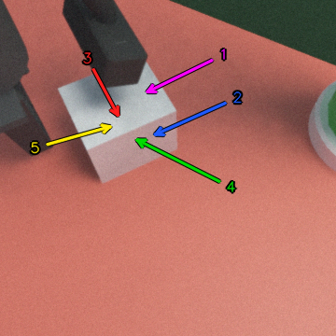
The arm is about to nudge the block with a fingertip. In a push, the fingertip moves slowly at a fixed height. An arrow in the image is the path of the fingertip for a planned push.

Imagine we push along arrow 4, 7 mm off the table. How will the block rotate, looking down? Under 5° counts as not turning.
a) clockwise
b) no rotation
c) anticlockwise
c
